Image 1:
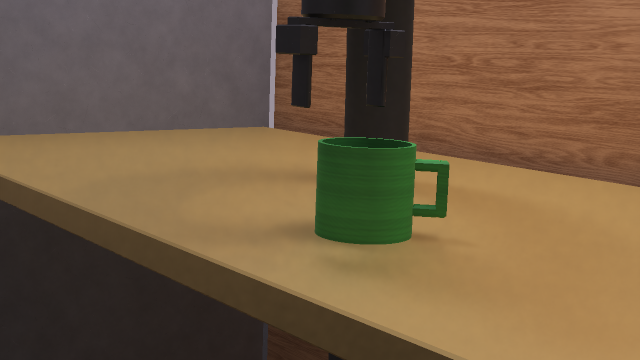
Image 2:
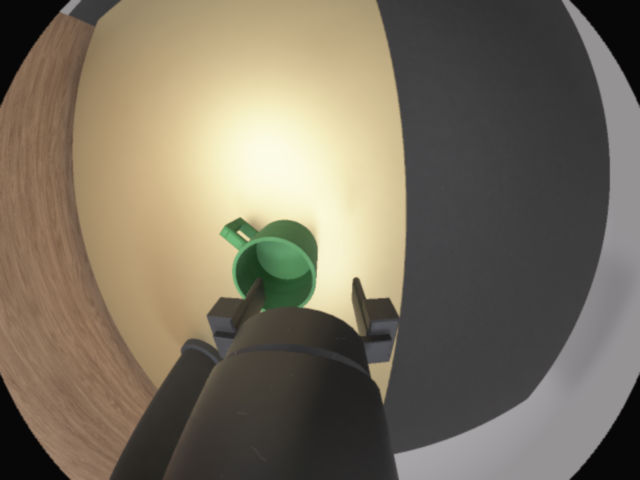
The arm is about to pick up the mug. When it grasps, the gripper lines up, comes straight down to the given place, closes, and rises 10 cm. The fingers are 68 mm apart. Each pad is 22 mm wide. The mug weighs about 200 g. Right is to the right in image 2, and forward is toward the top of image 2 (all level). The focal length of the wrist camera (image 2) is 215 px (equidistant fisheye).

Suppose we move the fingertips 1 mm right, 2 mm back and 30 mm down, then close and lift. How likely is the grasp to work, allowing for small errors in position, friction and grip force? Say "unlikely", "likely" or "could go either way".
could go either way
